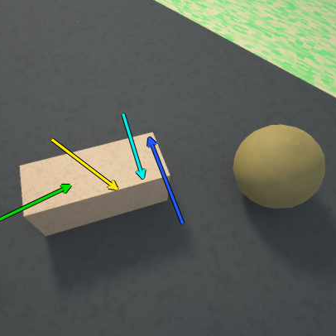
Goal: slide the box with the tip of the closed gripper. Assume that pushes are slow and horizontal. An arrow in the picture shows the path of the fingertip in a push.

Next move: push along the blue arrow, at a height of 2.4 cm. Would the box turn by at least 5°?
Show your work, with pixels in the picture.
The push goes from (182, 222) to (149, 138).
In the picture, it goes mostly up.
The center of mass is at (99, 184).
The push's line passes right of the center of mass.
Pushing up, right of the center of mass, turns it counterclockwise.
Answer: Yes.
